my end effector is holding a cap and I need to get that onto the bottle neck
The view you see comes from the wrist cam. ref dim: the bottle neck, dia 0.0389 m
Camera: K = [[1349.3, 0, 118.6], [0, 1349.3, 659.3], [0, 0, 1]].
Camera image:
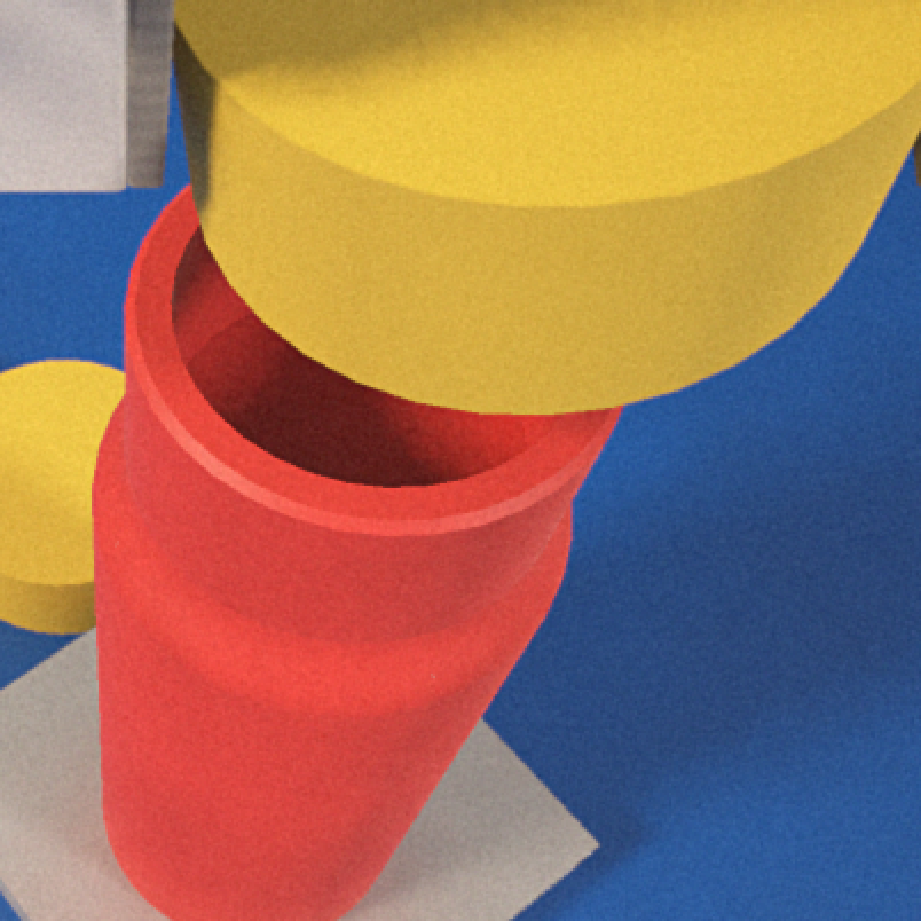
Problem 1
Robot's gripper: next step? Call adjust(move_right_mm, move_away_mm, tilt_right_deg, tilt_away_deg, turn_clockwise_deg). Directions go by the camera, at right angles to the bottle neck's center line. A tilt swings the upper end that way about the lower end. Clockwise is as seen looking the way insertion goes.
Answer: adjust(-5.8, -3.8, 8, 4, 0)
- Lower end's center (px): (521, 134)
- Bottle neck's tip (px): (380, 309)
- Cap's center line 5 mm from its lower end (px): (530, 75)
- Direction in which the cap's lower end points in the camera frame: [0.15, 0.39, 0.91]
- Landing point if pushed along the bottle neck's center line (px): (466, 291)
